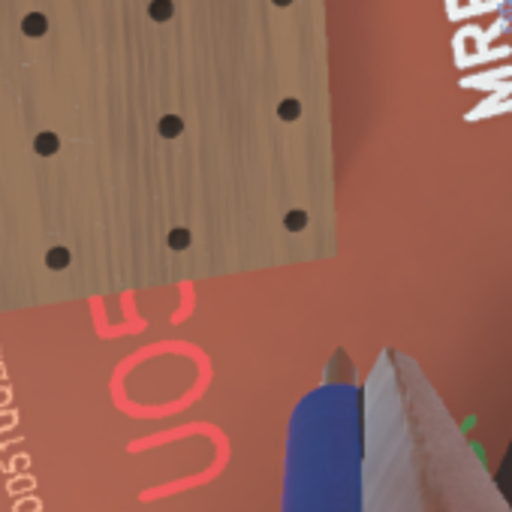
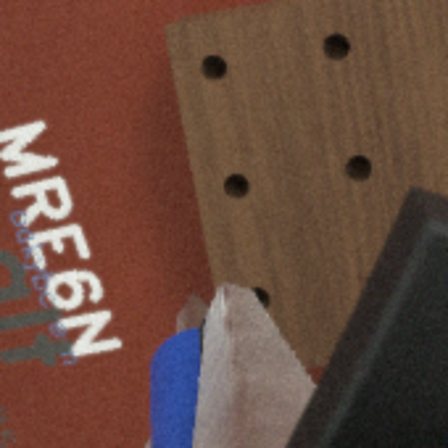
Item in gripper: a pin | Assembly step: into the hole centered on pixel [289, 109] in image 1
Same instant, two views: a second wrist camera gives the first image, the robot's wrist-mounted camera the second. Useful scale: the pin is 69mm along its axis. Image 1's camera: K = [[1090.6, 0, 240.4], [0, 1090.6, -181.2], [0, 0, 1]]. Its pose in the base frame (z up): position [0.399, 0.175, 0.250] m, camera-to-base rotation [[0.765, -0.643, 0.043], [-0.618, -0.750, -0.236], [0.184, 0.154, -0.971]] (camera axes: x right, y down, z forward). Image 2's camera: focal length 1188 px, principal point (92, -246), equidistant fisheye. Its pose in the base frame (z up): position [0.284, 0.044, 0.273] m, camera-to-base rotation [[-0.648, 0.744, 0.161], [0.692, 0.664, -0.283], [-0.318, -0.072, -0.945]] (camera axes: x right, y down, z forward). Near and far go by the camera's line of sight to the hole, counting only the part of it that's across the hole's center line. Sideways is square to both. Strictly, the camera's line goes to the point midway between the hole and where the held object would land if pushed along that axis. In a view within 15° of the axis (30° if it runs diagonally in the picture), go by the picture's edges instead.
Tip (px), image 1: (340, 348)
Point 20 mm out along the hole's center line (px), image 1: (310, 148)
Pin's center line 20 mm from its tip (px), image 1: (340, 419)
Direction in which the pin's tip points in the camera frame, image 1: [0.09, -0.02, 1.00]
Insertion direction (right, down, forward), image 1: [-0.18, -0.15, 0.97]
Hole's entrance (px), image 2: (236, 186)
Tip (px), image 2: (193, 295)
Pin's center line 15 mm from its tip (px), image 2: (198, 340)
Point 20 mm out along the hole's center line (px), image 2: (216, 212)
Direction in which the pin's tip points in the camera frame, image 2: [0.03, -0.02, 1.00]
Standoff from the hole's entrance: 81 mm
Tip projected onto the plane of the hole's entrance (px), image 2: (280, 165)
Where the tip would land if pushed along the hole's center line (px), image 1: (245, 129)
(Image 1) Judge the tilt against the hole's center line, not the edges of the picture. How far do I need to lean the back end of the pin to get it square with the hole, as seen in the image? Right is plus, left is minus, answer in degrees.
10.9°
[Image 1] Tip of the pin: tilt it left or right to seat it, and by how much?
Left by 10.9°
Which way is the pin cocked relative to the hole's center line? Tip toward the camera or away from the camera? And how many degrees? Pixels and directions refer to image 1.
14.0 degrees away
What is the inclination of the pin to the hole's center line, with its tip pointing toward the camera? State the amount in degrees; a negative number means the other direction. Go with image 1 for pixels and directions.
-14.0
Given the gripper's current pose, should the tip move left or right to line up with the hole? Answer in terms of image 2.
Left
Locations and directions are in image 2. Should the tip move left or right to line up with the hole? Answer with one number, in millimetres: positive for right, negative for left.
-10
